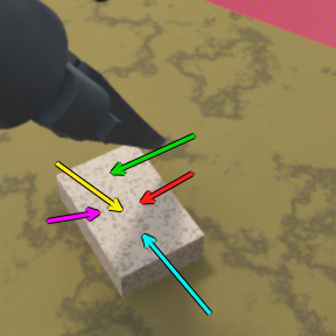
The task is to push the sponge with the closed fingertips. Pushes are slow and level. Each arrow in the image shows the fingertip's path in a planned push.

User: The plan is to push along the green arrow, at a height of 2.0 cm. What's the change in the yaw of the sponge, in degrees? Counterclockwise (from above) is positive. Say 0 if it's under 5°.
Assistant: 28
